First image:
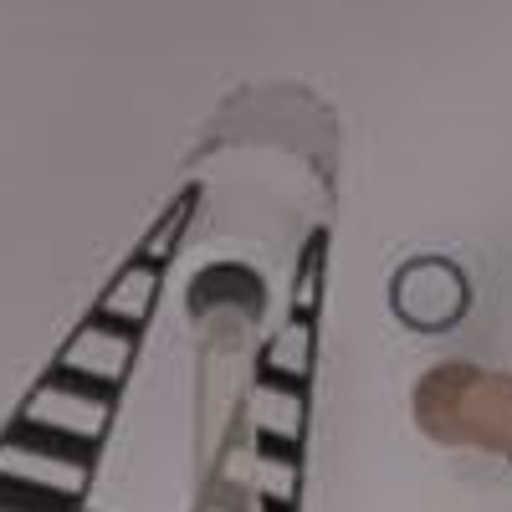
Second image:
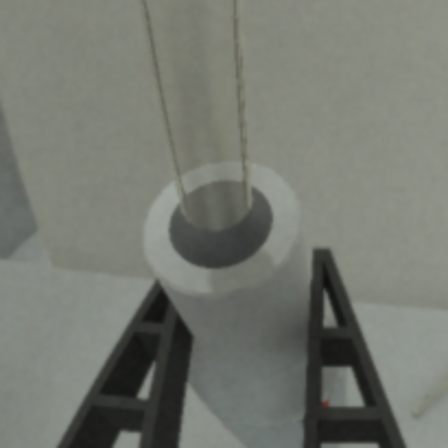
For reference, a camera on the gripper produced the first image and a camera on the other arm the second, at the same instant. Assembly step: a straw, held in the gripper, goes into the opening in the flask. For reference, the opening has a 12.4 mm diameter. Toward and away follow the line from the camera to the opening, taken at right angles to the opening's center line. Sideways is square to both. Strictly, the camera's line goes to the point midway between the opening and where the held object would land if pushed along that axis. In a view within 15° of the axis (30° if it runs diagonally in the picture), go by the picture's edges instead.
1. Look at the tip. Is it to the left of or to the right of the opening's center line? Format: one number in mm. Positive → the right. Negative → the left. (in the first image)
+0.9

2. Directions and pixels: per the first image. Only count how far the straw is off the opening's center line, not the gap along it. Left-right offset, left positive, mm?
-0.9 mm

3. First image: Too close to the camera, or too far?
Too far.

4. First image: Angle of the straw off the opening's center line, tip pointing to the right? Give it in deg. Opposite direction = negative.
-5
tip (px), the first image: (224, 327)
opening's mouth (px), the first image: (226, 298)
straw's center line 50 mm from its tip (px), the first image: (225, 496)
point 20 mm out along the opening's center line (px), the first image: (212, 348)
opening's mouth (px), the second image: (220, 222)
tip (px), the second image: (216, 200)
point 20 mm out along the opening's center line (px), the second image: (179, 91)
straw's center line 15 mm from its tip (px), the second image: (200, 88)
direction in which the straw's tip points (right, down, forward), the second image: [-0.10, 0.55, 0.83]
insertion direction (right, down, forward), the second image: [-0.01, 0.54, 0.84]
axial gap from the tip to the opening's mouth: 6.7 mm
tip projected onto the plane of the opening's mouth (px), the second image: (227, 235)
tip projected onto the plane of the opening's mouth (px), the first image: (229, 311)
